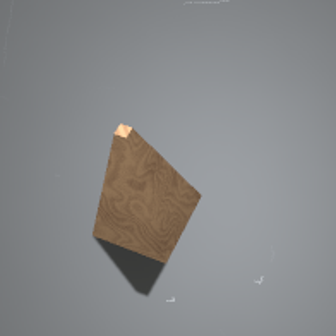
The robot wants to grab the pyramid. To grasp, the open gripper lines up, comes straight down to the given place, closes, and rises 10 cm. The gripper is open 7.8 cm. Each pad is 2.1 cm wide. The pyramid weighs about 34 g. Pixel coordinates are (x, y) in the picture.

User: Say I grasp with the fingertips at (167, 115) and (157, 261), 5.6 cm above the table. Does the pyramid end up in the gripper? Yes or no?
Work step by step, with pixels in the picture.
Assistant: Way in: clear.
The fingers overlap it by 1.6 cm from their tips.
They meet a corner or a slope.
That's too steep for friction to hold.
Answer: No
